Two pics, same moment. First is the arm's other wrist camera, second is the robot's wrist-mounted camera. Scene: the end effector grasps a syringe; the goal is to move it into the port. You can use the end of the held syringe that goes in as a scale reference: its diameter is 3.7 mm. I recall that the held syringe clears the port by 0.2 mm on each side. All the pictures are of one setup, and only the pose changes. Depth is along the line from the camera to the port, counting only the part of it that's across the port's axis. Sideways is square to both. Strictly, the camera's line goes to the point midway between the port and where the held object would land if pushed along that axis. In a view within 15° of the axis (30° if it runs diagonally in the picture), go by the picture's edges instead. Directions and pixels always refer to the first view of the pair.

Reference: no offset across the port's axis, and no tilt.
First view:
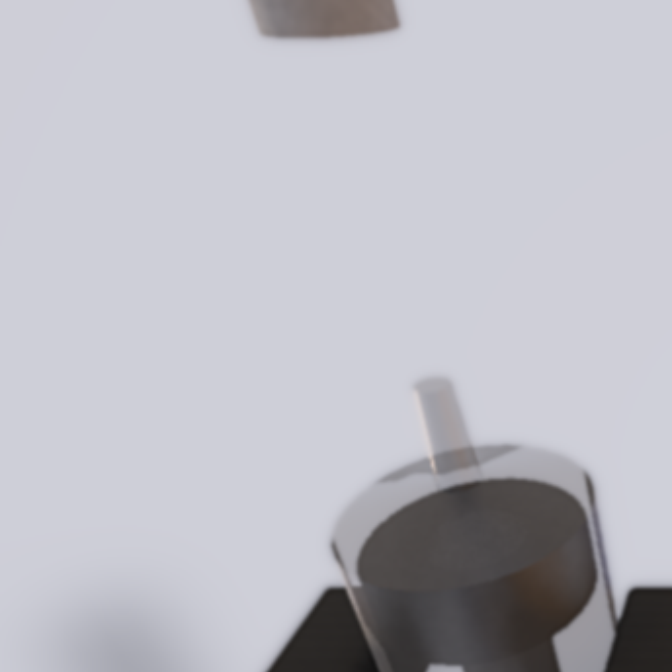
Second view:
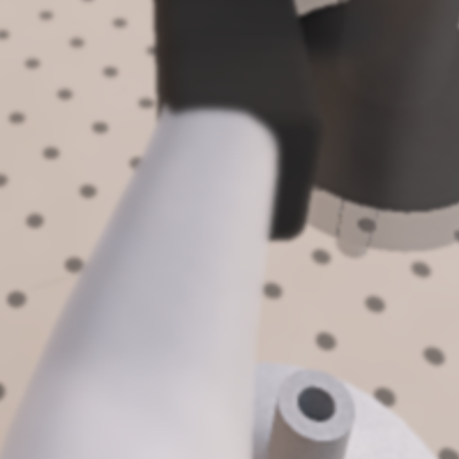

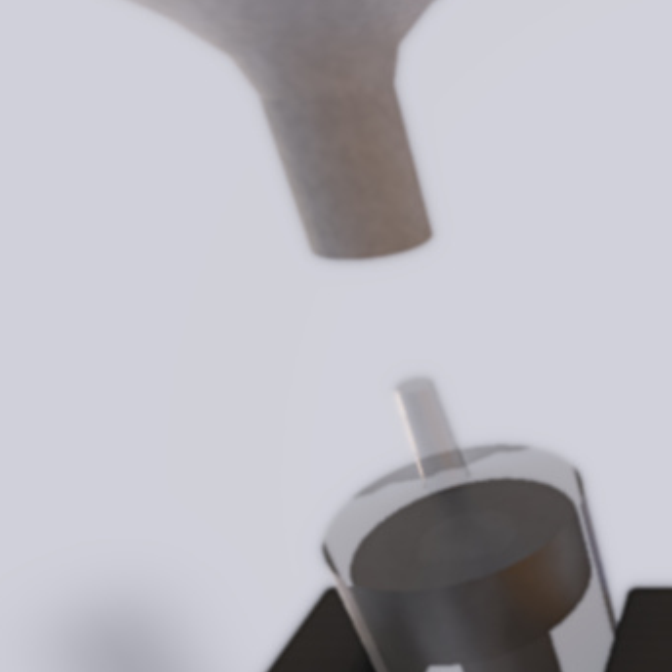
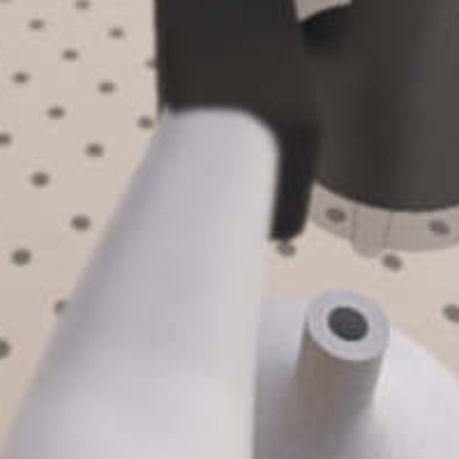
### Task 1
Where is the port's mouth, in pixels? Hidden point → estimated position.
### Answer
(373,241)
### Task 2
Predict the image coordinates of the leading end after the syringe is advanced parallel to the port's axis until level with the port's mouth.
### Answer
(371,241)
